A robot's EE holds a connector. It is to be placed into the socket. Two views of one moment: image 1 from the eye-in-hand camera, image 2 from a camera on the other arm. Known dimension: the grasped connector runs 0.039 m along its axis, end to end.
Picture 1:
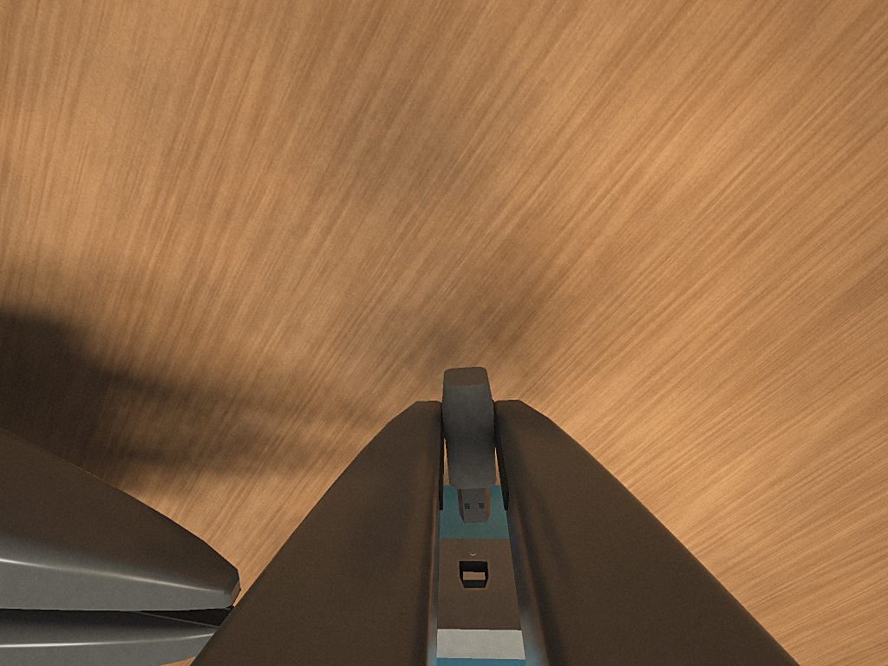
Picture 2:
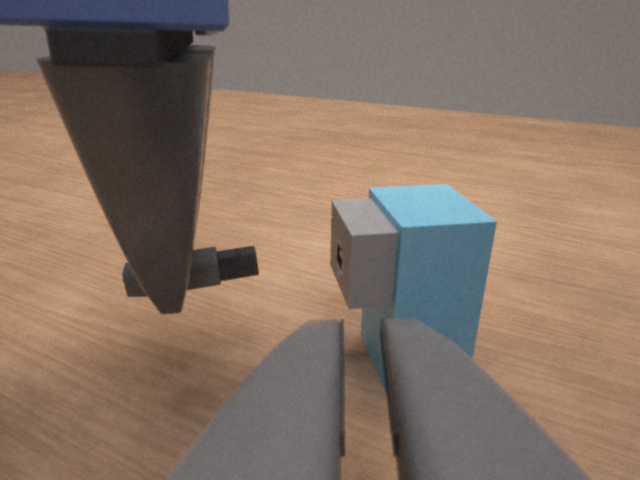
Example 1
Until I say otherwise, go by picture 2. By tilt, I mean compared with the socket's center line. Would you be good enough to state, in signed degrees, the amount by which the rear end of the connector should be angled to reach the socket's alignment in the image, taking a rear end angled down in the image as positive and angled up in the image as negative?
-5.1°
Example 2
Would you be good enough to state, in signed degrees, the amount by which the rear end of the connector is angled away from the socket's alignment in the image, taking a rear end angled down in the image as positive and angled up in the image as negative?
+5.1°
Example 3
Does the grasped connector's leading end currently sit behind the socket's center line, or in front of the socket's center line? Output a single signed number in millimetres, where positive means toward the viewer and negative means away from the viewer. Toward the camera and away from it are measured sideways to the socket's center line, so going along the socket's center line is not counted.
0
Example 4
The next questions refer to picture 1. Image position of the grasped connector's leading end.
(474, 511)
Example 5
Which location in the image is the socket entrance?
(473, 574)
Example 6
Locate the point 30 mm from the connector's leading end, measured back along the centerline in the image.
(468, 412)
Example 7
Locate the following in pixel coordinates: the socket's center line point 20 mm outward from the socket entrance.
(474, 527)
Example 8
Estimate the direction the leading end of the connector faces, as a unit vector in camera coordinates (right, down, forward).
[0.09, 0.93, 0.36]
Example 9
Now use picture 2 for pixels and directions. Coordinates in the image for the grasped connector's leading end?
(256, 259)
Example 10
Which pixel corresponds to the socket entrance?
(339, 256)
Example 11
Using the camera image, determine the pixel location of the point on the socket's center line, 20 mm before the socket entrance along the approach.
(279, 260)
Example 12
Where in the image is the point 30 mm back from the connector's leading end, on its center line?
(159, 274)
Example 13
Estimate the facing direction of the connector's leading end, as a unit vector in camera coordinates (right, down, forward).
[0.97, -0.15, 0.19]
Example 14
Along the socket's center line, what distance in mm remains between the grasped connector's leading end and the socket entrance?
27 mm
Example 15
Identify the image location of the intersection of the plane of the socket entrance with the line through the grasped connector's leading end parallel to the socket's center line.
(339, 253)
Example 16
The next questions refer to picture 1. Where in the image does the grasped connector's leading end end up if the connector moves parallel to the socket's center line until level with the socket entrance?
(474, 577)
